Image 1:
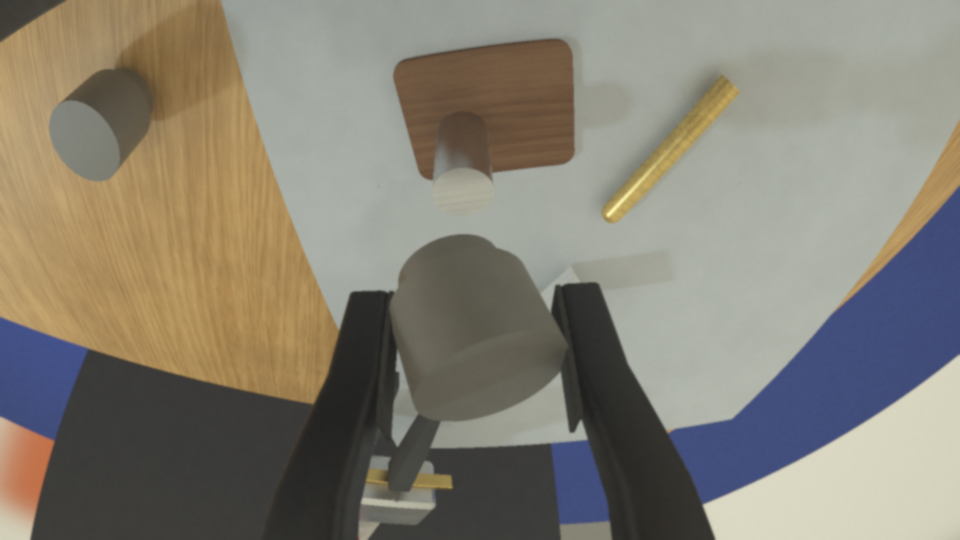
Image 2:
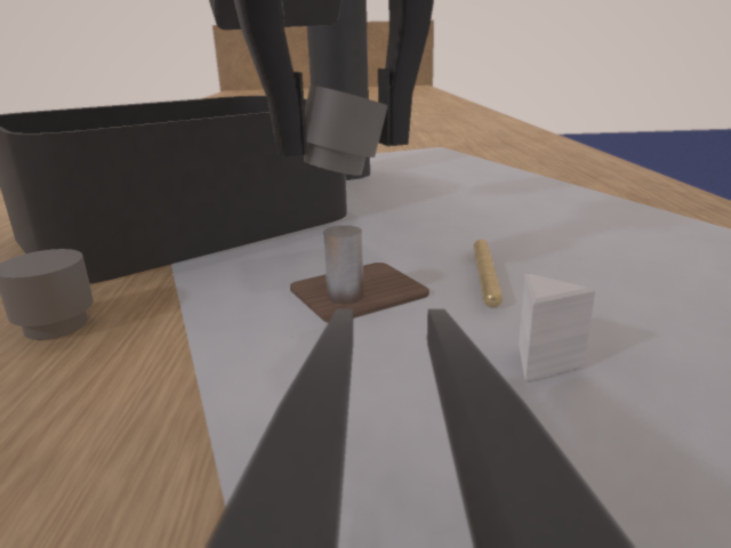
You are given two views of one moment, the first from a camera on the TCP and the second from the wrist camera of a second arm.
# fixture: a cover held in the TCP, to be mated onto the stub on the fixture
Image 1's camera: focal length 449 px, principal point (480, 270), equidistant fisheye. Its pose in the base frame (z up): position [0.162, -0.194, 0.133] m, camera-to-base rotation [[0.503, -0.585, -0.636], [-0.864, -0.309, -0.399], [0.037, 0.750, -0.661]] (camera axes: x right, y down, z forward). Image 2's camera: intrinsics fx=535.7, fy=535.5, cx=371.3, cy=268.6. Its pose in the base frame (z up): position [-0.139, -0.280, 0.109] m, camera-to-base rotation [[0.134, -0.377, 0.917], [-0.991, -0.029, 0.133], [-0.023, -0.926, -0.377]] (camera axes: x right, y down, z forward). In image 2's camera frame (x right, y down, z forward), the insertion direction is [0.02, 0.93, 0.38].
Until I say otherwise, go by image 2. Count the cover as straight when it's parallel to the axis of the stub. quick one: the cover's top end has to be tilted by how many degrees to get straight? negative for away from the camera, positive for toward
+6°
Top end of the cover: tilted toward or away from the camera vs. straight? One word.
away
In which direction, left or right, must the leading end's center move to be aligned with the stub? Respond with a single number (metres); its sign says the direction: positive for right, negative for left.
0.0031
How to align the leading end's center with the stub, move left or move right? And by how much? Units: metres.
right, 0.0031 m
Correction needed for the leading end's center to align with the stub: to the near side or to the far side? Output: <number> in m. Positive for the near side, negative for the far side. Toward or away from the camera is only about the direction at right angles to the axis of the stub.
-0.0020
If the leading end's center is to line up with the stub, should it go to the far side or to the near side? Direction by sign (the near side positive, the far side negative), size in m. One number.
-0.0020
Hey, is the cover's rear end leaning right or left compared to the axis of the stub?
right
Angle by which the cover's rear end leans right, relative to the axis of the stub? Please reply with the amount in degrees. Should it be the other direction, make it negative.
16
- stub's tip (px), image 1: (463, 192)
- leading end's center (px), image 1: (449, 273)
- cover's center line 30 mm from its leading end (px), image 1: (492, 378)
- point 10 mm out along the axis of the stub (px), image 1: (463, 216)
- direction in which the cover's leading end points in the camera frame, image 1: [-0.33, -0.70, 0.63]
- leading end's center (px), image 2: (332, 167)
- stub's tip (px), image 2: (342, 231)
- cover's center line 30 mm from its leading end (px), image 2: (348, 97)
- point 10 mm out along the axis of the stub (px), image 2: (341, 210)
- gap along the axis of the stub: 0.0297 m
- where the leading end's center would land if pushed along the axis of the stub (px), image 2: (335, 232)
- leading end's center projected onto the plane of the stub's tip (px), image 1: (450, 195)
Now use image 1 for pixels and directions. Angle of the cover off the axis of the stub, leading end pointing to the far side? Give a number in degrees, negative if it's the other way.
1
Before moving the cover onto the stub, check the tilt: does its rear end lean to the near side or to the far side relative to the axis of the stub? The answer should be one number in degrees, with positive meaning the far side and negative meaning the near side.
-1
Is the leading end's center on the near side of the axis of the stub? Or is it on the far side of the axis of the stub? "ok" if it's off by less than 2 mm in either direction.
ok
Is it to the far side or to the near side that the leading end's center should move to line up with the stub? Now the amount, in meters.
near side, 0.0011 m
